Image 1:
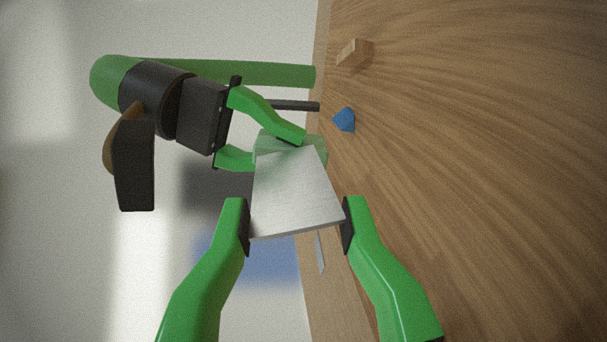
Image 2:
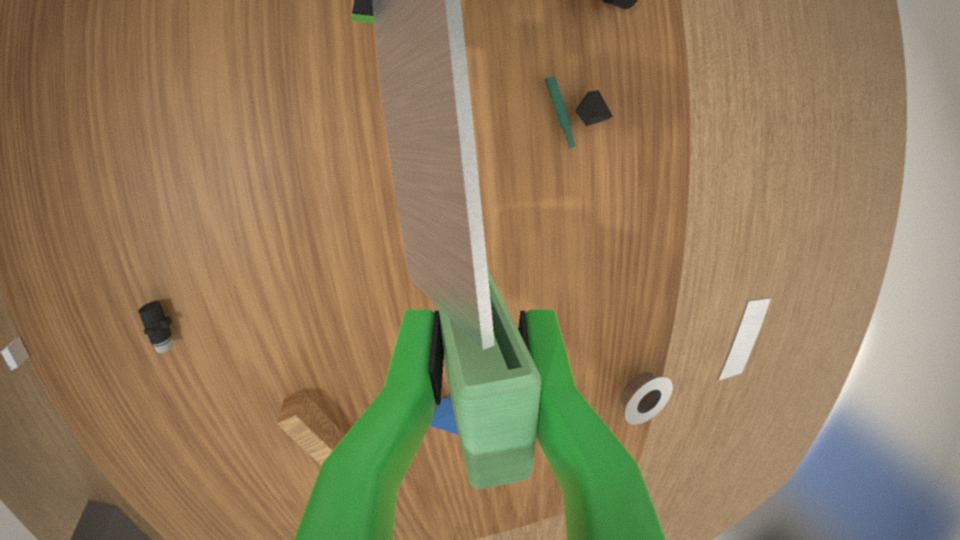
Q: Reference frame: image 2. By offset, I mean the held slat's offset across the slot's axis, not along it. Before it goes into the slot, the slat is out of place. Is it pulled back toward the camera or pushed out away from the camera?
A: Pulled back

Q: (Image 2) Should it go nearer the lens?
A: No

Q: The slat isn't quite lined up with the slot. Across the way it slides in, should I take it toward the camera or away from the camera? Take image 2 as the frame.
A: away

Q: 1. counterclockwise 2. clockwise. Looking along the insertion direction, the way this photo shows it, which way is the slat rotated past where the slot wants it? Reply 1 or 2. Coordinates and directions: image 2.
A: 1

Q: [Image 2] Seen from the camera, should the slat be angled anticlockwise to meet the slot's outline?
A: No

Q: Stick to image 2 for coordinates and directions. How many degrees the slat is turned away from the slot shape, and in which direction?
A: 18° counterclockwise

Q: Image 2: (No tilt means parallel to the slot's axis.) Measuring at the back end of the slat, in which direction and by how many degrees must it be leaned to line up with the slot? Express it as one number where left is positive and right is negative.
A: -2°

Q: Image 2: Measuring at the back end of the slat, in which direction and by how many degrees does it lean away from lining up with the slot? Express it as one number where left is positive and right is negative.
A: +2°

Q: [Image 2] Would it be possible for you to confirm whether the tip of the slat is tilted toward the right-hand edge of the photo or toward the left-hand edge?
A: It is tilted toward the right-hand edge.

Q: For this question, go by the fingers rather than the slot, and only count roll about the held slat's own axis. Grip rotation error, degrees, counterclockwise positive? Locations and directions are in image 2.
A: +10°

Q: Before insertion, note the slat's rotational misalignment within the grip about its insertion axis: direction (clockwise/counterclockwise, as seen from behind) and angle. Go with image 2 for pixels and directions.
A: Counterclockwise, 10°

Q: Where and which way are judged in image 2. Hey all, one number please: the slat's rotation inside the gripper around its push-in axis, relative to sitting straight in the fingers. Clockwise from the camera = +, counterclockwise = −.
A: -10°

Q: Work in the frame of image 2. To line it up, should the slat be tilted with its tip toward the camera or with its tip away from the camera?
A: Tilt it 5° with its tip away from the camera.

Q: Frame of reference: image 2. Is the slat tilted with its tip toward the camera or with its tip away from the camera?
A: It's tilted 5° with its tip toward the camera.

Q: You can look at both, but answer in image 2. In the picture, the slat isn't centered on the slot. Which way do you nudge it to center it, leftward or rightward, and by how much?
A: Rightward, 11.8 mm

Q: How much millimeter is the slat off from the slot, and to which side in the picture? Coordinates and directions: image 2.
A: 11.8 mm to the left

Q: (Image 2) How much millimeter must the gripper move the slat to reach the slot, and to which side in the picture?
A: 11.8 mm to the right
